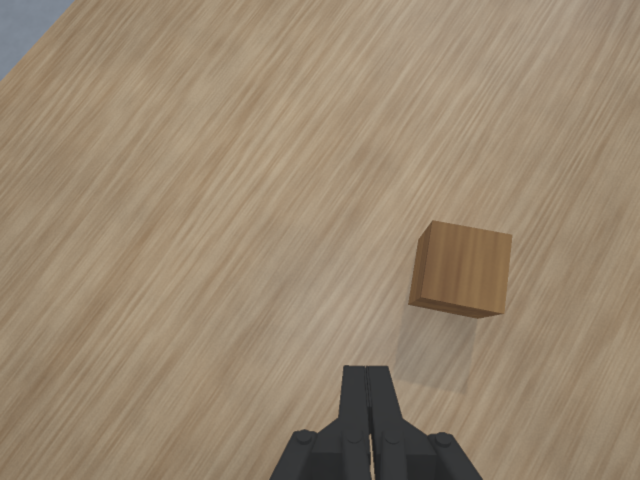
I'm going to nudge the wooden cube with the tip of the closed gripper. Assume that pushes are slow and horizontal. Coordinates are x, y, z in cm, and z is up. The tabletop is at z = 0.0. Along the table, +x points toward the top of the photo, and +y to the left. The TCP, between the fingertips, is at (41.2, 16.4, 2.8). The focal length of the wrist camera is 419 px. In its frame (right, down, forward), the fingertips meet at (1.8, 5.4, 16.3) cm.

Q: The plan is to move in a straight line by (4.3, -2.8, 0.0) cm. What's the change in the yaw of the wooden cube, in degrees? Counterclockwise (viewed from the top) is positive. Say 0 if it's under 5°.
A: -25

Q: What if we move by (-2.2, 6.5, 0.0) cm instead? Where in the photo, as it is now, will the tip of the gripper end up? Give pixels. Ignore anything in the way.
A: (195, 440)

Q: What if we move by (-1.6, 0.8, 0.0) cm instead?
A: (345, 422)

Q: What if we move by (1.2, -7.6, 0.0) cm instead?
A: (562, 348)

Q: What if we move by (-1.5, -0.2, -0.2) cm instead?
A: (371, 419)

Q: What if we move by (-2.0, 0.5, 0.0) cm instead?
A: (353, 435)

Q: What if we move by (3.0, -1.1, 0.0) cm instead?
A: (391, 302)

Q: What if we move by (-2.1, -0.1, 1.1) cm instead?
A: (371, 445)

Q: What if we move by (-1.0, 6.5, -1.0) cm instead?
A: (205, 401)
